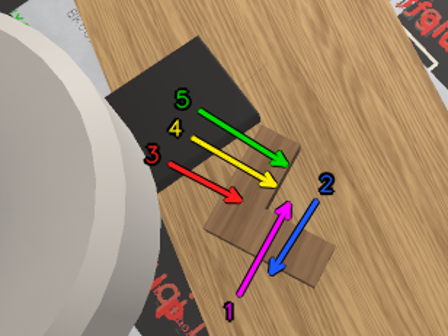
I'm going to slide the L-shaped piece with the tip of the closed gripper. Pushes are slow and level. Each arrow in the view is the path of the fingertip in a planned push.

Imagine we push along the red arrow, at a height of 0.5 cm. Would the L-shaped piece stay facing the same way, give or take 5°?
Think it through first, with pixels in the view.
The push goes from [170, 164] to [239, 200].
In the view, it goes mostly right.
The center of mass is at [267, 211].
The push's line passes through the center of mass.
Pushing right, through the center of mass, slides it with almost no turn.
Answer: Yes
